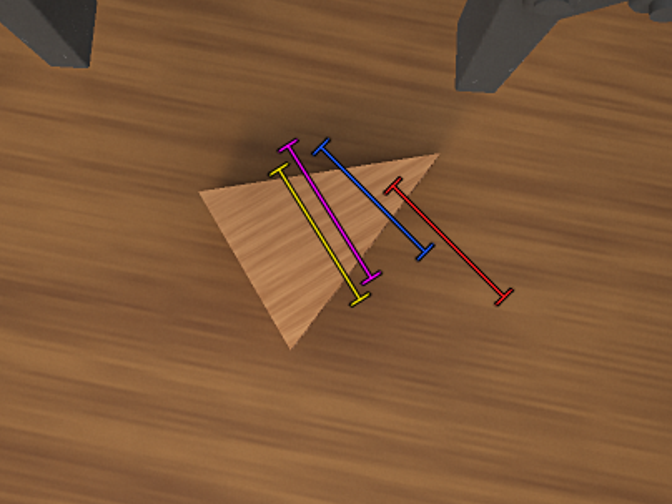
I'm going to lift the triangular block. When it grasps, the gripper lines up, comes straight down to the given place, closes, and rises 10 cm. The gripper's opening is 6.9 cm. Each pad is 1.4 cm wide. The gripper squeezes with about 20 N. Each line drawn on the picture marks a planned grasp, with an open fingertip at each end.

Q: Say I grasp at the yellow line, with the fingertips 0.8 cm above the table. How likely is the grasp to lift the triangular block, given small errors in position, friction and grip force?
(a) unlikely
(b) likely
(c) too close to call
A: b
